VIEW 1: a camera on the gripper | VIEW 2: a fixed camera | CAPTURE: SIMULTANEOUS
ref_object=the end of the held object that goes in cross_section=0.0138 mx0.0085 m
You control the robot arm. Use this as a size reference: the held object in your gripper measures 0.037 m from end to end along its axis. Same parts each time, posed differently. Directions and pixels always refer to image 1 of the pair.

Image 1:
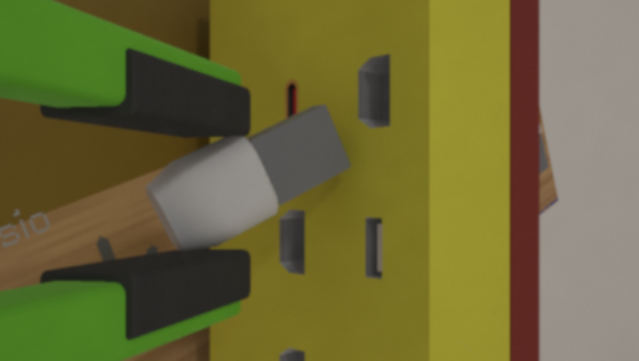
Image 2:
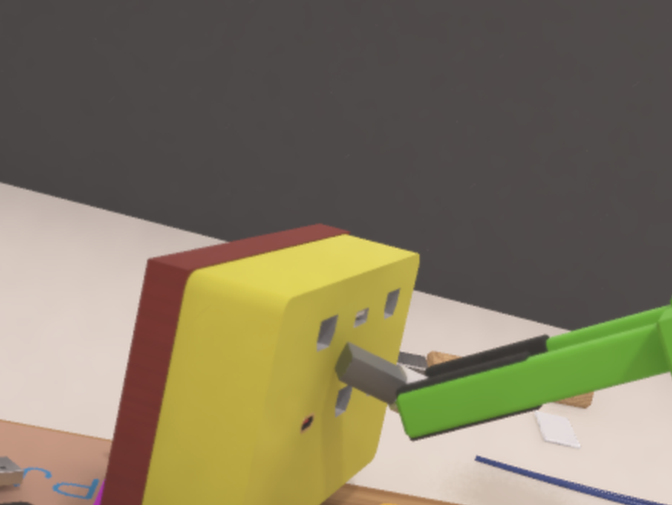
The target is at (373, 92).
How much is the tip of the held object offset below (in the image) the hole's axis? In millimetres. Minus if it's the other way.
+9.8

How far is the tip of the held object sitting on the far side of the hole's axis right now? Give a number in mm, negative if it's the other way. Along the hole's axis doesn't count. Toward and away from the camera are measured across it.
+7.3

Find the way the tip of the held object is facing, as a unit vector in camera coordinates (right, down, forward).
[0.77, -0.46, 0.45]

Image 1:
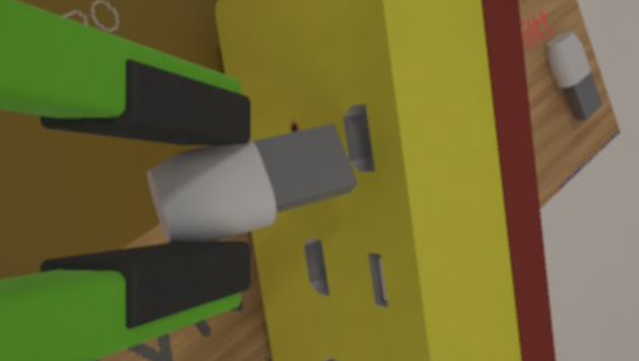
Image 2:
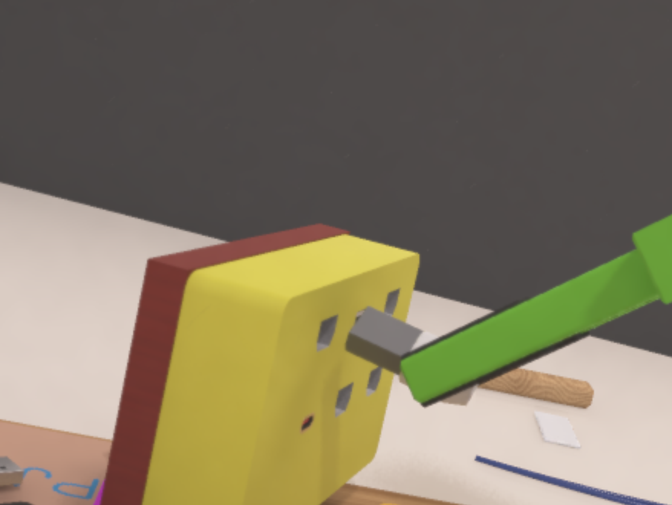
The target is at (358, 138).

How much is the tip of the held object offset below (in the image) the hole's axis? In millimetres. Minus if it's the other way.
+4.0

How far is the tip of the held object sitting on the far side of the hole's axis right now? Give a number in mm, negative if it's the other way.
-1.9

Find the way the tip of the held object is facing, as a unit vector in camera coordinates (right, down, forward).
[0.85, -0.24, 0.47]

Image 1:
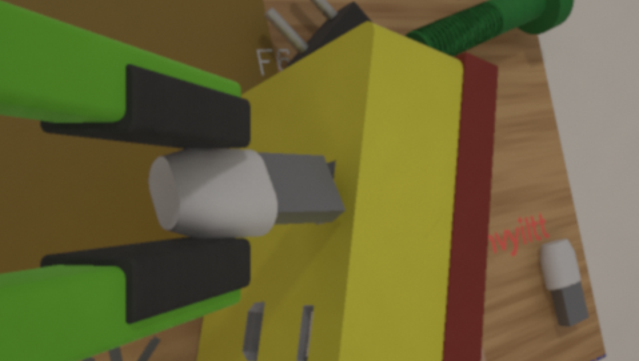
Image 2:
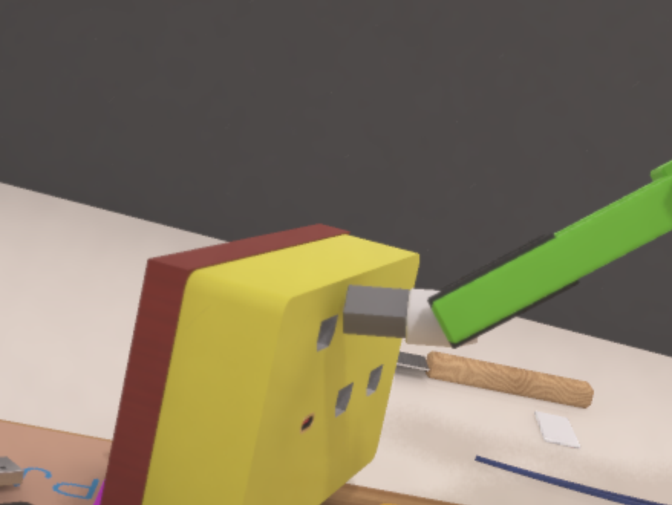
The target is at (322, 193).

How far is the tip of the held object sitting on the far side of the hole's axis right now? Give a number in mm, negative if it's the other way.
-7.3

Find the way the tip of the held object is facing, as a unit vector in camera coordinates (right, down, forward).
[0.68, 0.00, 0.73]

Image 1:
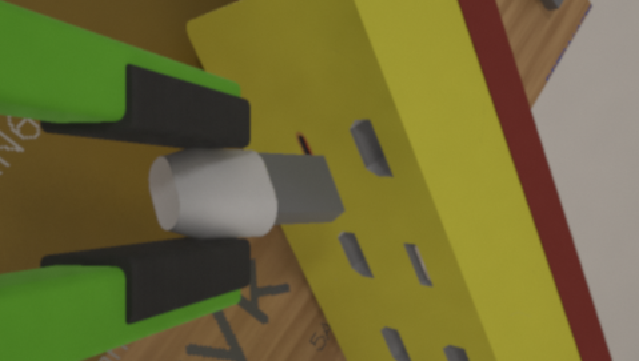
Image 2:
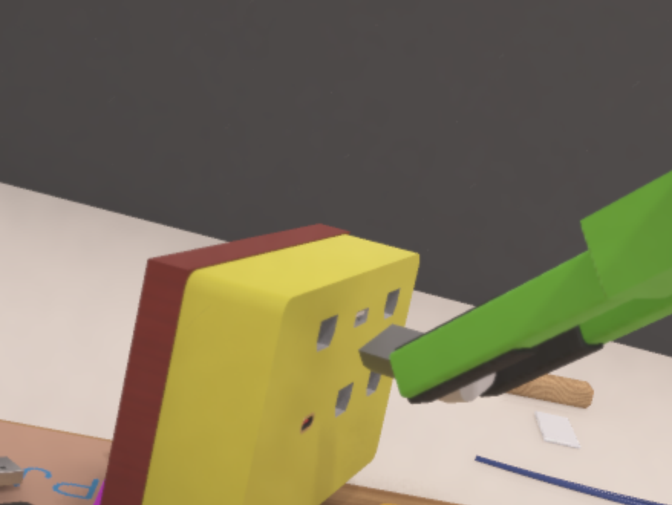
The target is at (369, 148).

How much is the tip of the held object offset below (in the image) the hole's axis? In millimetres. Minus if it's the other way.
+2.8

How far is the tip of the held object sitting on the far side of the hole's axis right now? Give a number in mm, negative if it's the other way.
+2.1

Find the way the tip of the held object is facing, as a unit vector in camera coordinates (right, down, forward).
[0.68, 0.00, 0.73]
